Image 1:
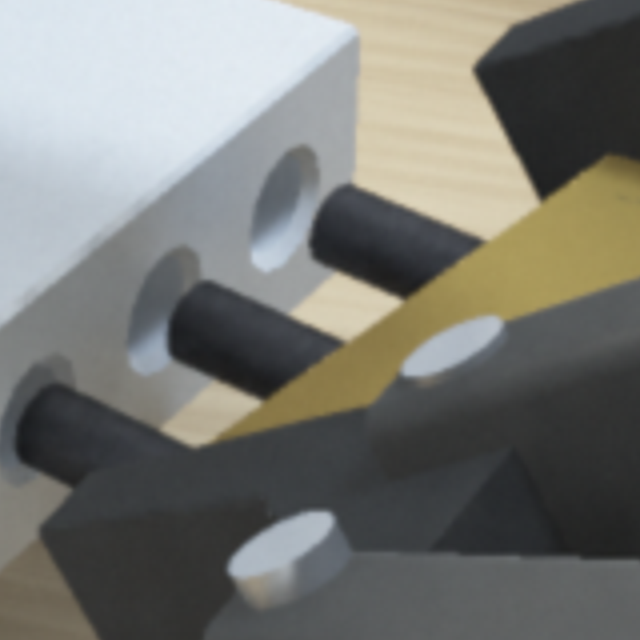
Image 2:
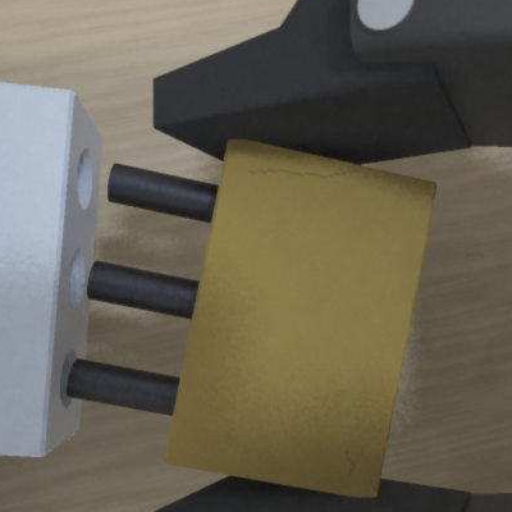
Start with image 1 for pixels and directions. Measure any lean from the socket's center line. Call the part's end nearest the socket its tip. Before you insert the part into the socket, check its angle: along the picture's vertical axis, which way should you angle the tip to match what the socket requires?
Down
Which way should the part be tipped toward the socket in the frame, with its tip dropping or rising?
dropping
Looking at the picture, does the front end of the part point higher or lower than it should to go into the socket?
higher
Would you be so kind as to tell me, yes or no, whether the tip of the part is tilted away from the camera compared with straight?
Yes
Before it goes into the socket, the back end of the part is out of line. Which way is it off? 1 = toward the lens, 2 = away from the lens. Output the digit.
1
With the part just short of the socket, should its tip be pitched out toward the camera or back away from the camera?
Out toward the camera
